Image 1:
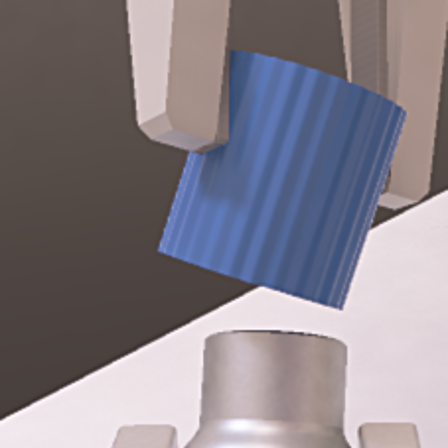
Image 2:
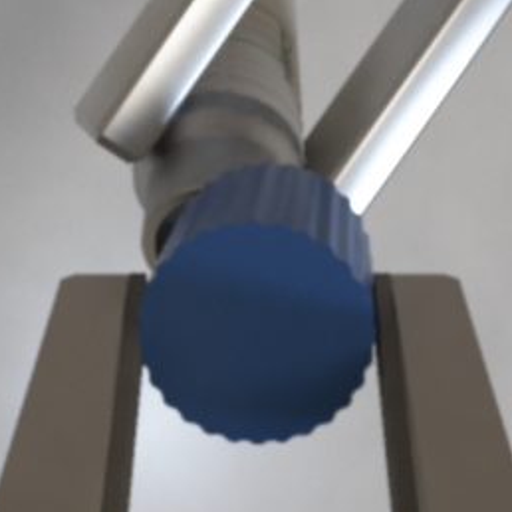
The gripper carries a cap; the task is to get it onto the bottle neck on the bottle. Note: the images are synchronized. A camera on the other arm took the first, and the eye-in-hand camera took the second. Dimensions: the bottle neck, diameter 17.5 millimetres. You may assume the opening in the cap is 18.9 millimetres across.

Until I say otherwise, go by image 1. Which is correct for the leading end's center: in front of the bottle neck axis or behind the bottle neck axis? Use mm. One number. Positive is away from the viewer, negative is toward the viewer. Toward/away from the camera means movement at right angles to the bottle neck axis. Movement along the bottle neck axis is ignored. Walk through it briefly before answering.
Image 1: leading end at (250, 280), bottle neck at (276, 341)
Image 2: leading end at (270, 259), bottle neck at (214, 246)
Let g be the gap along the axis, d the offset away from image 1's camera, and s the offset to the right in image 1
s ≈ -3.4 mm
In image 1 it looks 7.0 mm out along the axis: 0.99 g - 0.15 d = 7.0
In image 2 it looks 1.1 mm out along the axis: 0.59 g + 0.66 d - 0.46 s = 1.1
Solving: g = 6.1 mm, d = -6.2 mm
Final answer: -6.2

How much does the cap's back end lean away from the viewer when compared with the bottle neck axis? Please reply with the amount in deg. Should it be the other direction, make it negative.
-13

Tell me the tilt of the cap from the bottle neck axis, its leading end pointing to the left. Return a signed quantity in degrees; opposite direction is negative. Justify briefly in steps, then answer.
Leading end at (250, 280)
20 mm back along its center line: (303, 118)
If it were straight, that would be at (259, 118)
The difference has a component of 43.5 px to the right
At about 8.44 px/mm, that's 43.5 / 8.44 = 5.2 mm
Its back end leans asin(5.2 / 20) = 15° that way, so its leading end points to the left
Final answer: 15

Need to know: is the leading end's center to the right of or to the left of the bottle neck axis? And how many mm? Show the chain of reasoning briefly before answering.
Leading end at (250, 280), bottle neck at (276, 341)
Gap along the axis ≈ 6.2 mm
Pushed straight on, it lands at (248, 331)
Its miss has a component of 28.6 px to the left
Scale that way ≈ 8.38 px/mm
Offset = 28.6 / 8.38 = 3.4 mm
Final answer: Left, 3.4 mm

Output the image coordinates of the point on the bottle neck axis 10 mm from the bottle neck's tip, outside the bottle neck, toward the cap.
(280, 261)

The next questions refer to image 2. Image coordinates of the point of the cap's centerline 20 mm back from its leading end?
(258, 320)

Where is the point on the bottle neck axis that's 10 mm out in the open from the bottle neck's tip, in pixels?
(212, 299)

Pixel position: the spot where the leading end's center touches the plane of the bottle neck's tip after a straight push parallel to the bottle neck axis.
(270, 228)
